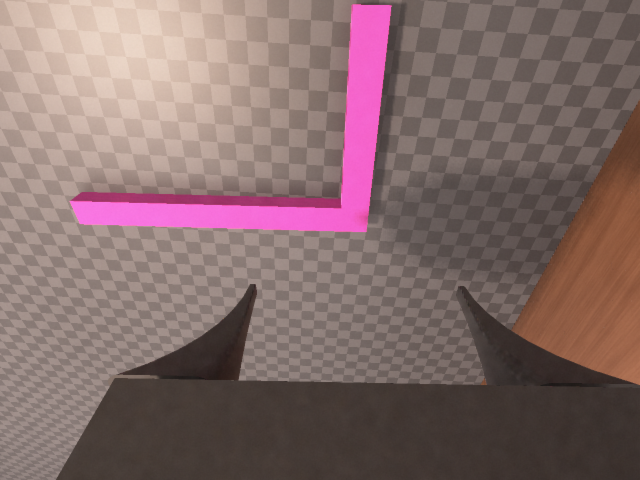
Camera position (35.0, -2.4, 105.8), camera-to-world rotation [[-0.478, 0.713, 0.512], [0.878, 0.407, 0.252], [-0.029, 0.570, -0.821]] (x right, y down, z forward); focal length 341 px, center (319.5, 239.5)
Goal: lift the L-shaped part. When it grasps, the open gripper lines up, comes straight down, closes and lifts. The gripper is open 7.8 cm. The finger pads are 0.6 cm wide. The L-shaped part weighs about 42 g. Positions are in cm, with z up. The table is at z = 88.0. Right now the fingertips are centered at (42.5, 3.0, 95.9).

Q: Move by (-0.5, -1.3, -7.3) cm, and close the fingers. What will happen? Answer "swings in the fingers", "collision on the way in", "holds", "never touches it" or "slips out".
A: holds

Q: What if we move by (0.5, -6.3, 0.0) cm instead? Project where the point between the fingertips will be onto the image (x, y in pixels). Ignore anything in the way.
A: (196, 232)

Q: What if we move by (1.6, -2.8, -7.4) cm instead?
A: (291, 200)

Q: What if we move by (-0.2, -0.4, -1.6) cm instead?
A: (348, 257)

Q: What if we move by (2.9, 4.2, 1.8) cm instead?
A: (405, 401)
